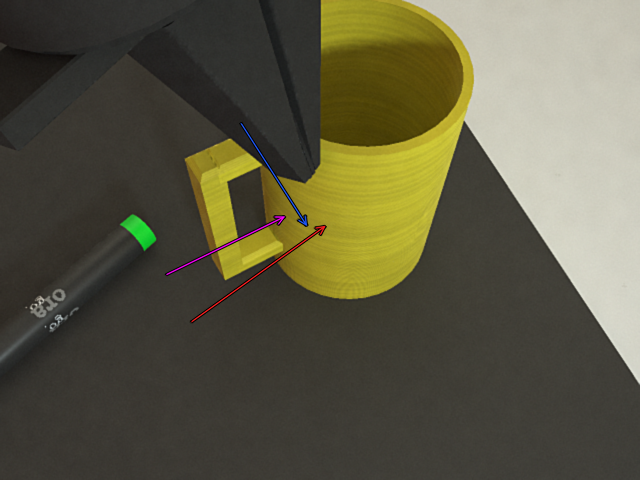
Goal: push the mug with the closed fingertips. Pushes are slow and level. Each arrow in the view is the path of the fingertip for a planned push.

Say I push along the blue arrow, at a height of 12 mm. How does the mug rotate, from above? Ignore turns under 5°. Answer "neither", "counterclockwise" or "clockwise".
counterclockwise
